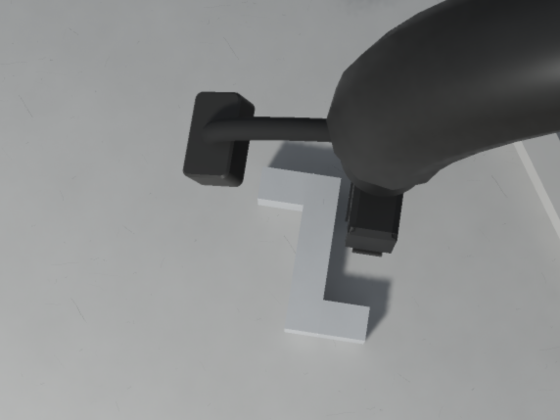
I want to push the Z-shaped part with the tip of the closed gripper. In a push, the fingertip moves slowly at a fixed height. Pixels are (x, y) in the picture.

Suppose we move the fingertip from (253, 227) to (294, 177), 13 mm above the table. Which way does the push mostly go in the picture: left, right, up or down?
up

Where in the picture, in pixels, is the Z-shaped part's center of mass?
(312, 254)

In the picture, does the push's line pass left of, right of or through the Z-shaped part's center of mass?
Left of it

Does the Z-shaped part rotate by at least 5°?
Yes
